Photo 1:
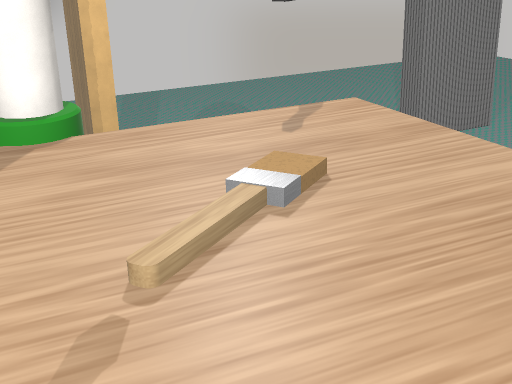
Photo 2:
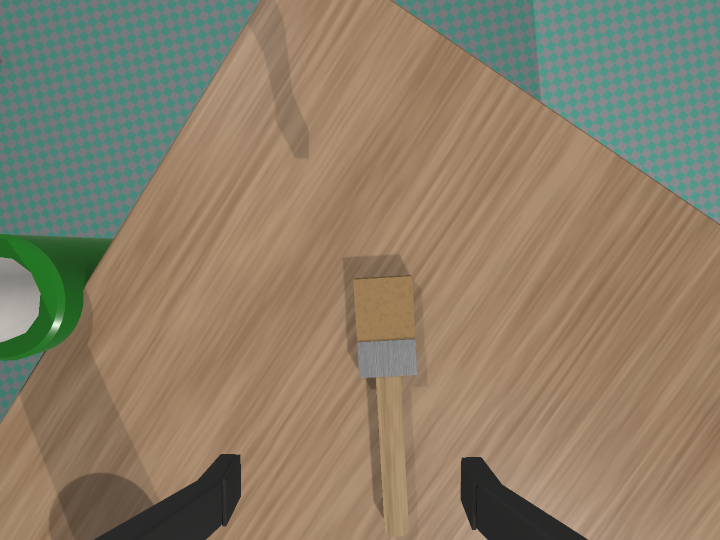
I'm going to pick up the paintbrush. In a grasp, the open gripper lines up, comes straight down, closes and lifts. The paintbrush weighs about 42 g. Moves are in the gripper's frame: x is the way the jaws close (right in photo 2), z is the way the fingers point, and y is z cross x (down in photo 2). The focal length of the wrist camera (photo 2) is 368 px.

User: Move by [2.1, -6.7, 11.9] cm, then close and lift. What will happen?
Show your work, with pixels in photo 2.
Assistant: Open fingertips: [323, 286] and [448, 287]
Their height above the table: 0.5 cm
Way in: clear.
The fingers overlap it by 0.7 cm from their tips.
Width at the pads: 4.1 cm
Once gripped, the pads press on it head-on.
Weight: about 42 g
Center of mass: [388, 381], 7.2 cm horizontally from the middle of where it's gripped
The pads can hold that.
Answer: It's held firmly, and lifts cleanly.

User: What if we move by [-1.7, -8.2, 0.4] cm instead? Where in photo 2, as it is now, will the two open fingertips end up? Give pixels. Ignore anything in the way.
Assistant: [201, 276] and [420, 278]

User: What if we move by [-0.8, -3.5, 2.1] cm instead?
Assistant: [238, 374] and [433, 376]
